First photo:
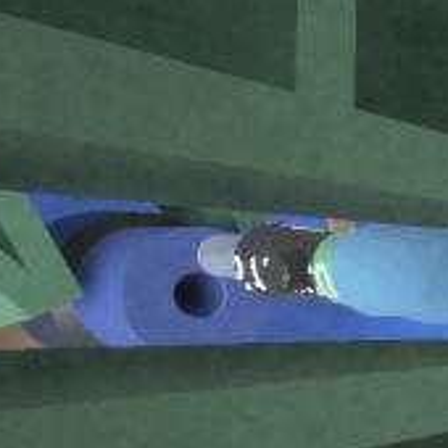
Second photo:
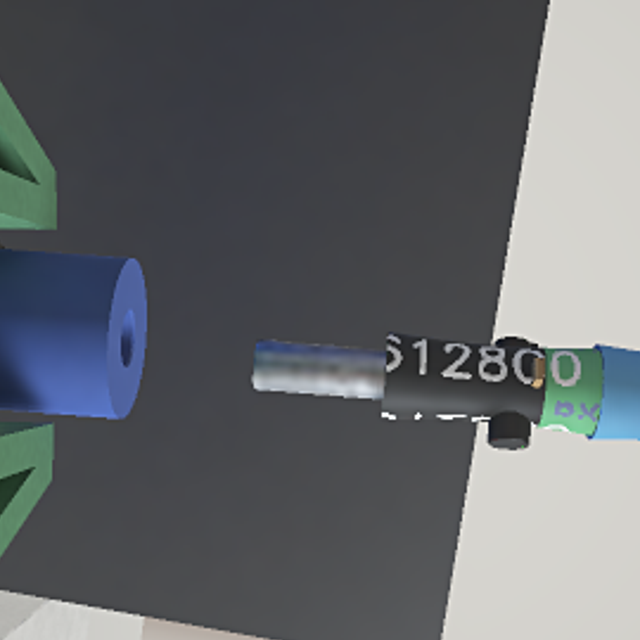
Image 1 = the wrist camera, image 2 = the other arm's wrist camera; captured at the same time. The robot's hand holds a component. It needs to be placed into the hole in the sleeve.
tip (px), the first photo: (220, 255)
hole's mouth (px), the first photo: (200, 294)
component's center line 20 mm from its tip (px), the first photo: (337, 265)
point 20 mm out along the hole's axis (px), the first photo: (306, 302)
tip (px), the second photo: (256, 364)
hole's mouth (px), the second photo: (128, 338)
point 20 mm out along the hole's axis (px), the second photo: (368, 356)
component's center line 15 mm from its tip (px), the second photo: (447, 379)
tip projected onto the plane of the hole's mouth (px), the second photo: (111, 353)
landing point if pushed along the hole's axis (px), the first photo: (162, 252)

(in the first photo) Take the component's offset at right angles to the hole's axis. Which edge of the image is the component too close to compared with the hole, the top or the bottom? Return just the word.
top

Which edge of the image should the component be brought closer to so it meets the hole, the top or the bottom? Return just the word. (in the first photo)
bottom

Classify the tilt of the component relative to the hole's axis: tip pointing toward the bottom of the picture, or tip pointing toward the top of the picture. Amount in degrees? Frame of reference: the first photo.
1° up

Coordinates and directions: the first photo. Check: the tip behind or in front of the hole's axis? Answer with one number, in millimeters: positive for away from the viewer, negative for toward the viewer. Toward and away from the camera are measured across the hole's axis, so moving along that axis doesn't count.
-3.5

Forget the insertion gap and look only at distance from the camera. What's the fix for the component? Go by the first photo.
Move it away from the camera.

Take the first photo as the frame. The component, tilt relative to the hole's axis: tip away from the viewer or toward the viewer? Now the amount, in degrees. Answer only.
0°

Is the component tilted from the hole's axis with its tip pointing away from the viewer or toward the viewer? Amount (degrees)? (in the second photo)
1° toward
